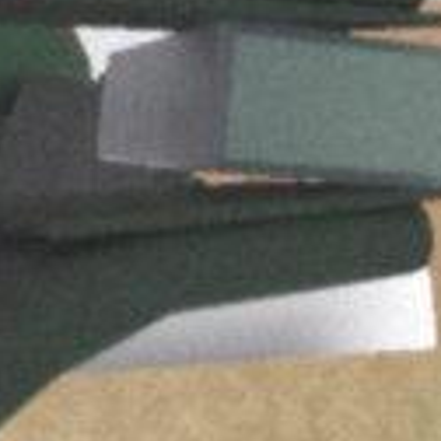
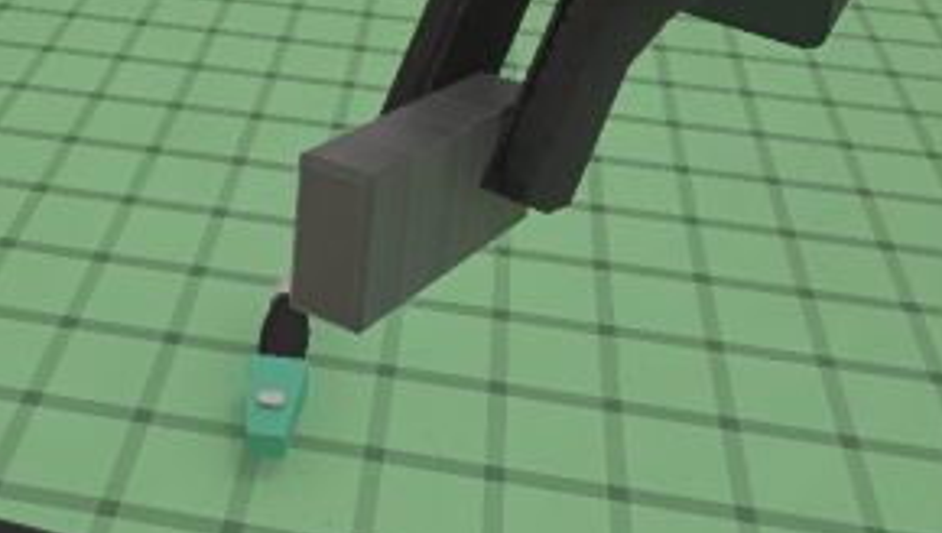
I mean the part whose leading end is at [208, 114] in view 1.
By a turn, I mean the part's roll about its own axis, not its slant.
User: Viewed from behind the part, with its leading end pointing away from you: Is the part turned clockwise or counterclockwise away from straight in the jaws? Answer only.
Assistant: Clockwise
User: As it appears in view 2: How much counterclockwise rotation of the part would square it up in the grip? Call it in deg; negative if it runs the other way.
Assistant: -6
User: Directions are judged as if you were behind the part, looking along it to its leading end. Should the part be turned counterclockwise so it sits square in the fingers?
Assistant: Yes
